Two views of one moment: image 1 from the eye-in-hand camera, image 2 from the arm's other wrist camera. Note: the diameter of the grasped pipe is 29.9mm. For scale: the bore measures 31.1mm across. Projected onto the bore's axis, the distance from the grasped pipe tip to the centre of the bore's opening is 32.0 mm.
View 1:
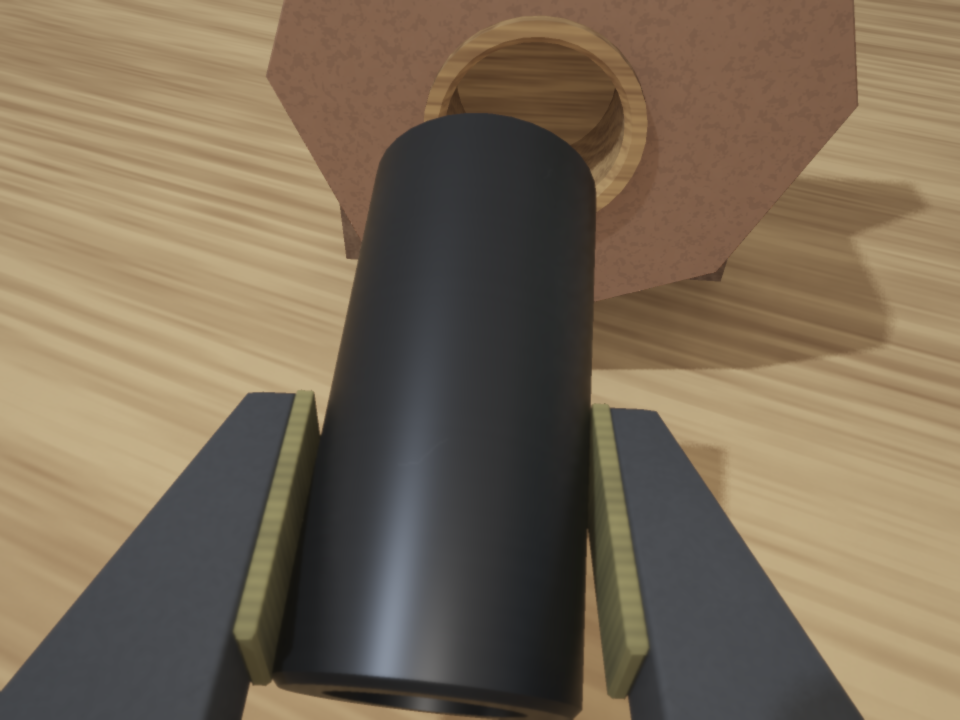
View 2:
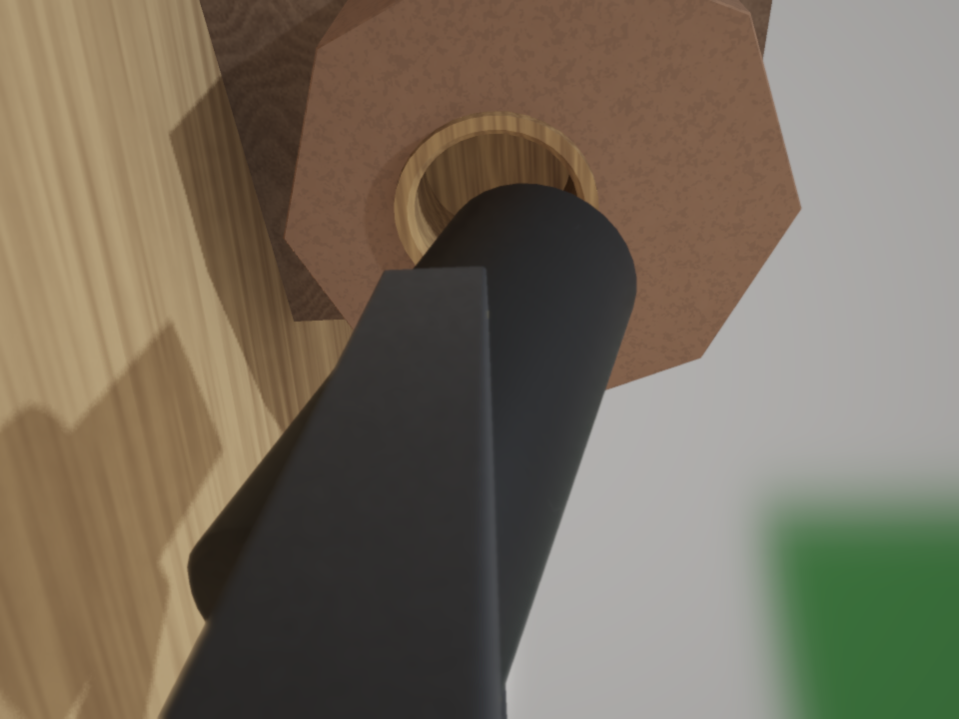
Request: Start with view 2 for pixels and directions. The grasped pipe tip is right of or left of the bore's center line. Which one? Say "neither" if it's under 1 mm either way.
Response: Right
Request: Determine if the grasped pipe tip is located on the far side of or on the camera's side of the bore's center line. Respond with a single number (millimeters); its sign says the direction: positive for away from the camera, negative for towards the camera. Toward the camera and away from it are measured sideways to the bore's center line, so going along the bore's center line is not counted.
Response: -6.8
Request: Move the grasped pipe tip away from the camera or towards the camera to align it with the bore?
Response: Away
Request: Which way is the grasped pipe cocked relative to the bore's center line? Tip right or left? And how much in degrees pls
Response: Right, 18°
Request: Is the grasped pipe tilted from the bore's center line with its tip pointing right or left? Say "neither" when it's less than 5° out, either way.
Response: Right
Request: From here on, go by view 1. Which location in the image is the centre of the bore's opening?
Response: (533, 136)
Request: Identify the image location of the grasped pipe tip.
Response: (485, 198)
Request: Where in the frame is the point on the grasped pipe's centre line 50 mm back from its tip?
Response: (441, 567)
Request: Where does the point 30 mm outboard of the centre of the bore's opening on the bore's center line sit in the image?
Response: (530, 234)
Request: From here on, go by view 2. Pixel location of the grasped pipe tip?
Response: (535, 277)
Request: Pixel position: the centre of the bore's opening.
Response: (495, 216)
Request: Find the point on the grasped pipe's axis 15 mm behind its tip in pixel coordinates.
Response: (503, 335)
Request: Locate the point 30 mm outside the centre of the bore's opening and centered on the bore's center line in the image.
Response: (492, 308)
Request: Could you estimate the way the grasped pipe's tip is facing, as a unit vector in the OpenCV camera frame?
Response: [0.34, -0.60, 0.72]
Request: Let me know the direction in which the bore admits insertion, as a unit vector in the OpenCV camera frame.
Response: [0.04, -0.64, 0.77]
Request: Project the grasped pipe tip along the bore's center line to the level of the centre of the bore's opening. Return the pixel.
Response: (530, 181)
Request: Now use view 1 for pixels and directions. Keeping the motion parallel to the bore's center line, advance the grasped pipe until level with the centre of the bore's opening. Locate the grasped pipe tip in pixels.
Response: (497, 96)
